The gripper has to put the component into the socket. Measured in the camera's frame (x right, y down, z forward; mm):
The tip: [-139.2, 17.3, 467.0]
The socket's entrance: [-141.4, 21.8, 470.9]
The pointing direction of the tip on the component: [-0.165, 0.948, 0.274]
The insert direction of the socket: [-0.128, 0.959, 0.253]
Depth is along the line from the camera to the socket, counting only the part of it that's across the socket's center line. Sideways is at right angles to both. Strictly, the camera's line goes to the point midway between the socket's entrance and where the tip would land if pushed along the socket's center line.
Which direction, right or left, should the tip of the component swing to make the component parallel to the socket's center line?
Right
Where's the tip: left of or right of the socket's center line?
Right
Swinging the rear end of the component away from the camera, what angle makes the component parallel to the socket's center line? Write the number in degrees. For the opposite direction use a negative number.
1.8
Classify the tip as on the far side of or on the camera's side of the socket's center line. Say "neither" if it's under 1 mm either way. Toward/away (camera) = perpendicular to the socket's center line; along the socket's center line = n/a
Camera's side
